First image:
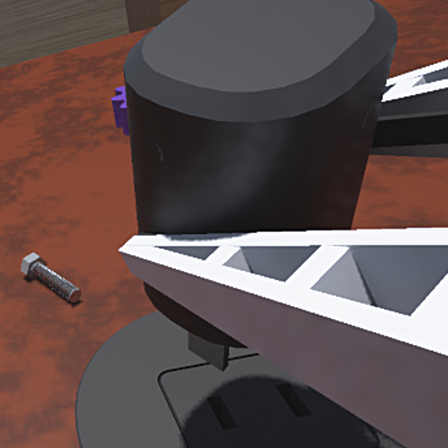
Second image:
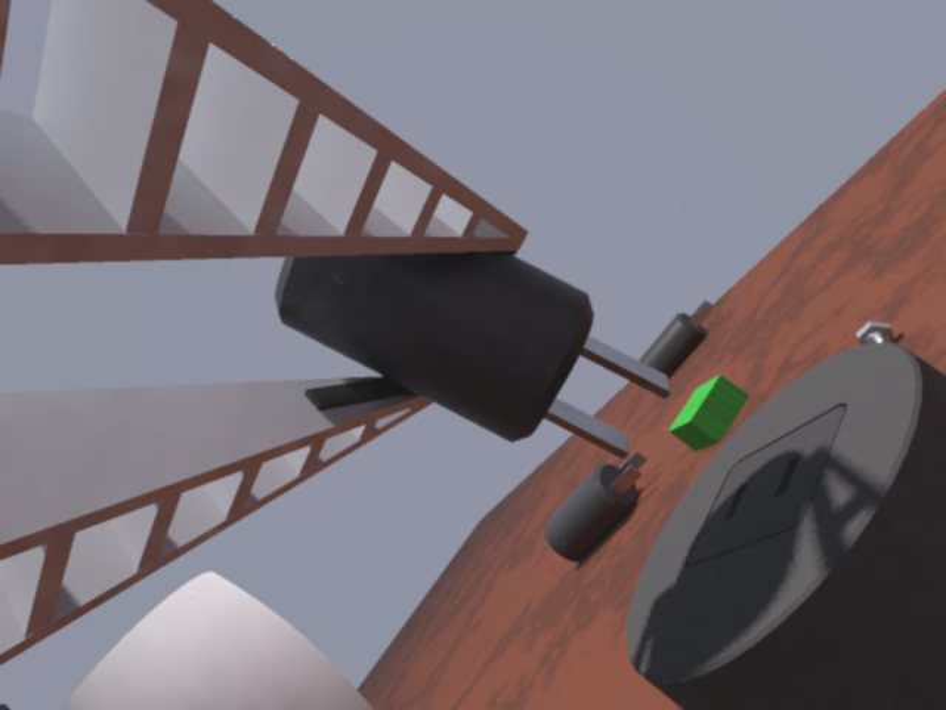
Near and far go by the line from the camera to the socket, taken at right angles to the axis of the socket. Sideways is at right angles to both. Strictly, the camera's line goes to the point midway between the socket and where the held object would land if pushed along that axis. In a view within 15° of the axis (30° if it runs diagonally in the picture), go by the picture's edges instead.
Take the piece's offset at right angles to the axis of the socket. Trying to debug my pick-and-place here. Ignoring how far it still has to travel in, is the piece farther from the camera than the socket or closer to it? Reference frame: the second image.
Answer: Farther
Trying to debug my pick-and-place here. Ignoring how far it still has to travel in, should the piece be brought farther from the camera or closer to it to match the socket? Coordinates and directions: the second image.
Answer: Closer
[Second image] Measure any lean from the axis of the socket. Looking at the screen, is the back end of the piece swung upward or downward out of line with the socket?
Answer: downward
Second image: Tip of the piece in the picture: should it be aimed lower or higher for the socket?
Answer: lower
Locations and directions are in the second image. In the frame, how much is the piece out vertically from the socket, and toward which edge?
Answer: 2 mm, toward the bottom edge
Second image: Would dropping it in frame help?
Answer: No
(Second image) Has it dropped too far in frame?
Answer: Yes
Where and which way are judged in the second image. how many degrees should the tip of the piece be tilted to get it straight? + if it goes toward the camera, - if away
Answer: +7°
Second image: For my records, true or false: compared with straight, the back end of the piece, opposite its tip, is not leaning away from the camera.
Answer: True
